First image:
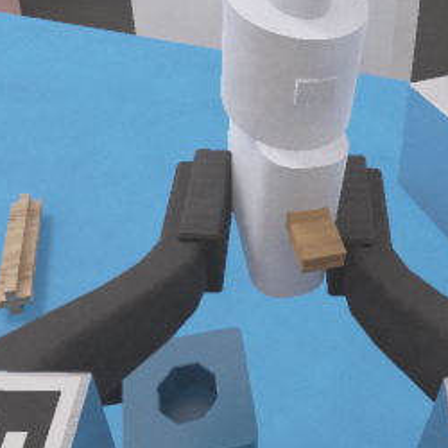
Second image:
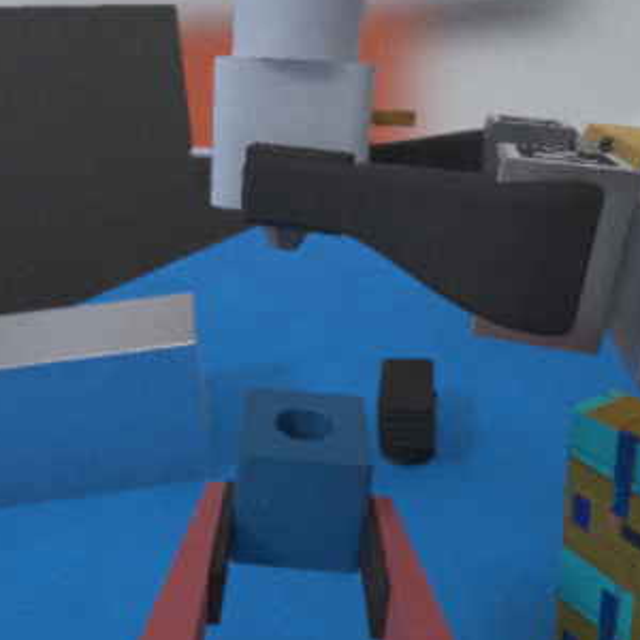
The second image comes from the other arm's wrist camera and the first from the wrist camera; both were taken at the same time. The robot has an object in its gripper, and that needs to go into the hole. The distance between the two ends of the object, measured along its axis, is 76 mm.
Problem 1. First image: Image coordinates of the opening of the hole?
[187, 392]

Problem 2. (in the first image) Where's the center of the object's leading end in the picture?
[270, 257]

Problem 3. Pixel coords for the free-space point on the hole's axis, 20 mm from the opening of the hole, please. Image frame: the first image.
[180, 337]

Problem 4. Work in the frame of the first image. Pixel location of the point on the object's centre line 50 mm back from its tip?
[294, 14]

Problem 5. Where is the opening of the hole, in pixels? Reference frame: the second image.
[305, 423]

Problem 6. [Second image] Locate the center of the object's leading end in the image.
[284, 247]

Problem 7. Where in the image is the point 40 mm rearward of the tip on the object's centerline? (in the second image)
[297, 37]

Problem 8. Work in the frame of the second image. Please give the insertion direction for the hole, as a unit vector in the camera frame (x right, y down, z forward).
[-0.07, 0.94, 0.33]

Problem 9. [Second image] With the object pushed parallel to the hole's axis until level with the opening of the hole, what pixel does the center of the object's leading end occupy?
[274, 378]

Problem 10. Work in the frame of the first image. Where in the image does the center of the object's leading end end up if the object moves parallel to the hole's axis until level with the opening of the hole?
[267, 344]

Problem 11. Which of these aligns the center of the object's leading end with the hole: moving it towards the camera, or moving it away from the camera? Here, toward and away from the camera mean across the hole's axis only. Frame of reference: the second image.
Towards

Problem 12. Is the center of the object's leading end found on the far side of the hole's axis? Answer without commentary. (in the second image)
Yes

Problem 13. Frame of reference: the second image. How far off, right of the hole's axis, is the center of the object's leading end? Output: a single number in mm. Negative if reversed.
-7.2

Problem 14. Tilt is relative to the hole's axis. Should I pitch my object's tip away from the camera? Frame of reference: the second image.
Yes.

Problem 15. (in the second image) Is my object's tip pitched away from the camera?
No.

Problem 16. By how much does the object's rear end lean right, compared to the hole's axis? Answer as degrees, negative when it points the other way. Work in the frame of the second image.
-1.3
